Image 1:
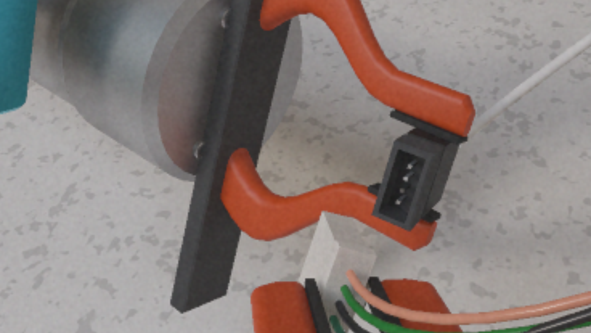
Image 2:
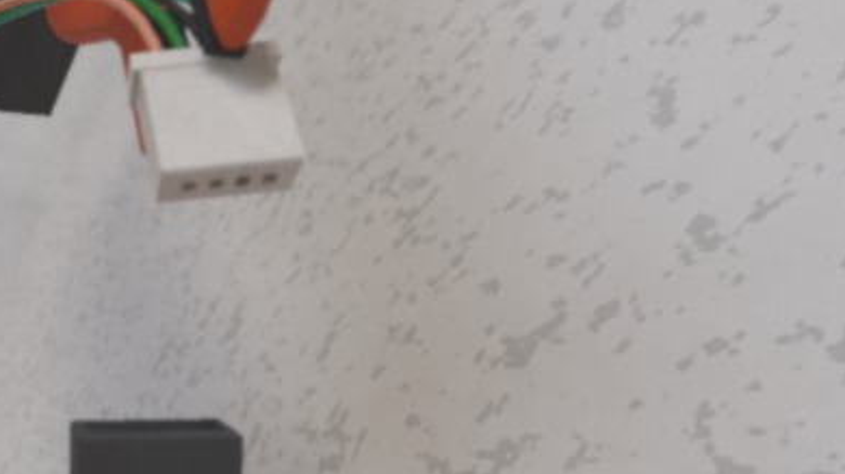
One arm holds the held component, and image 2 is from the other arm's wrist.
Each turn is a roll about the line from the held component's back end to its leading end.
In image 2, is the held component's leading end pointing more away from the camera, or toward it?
Toward

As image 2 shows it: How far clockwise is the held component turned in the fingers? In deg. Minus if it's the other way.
-16

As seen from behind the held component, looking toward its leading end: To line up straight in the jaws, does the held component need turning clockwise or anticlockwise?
Anticlockwise

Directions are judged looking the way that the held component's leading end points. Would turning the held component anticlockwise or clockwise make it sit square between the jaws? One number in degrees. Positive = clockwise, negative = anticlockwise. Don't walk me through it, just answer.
-16
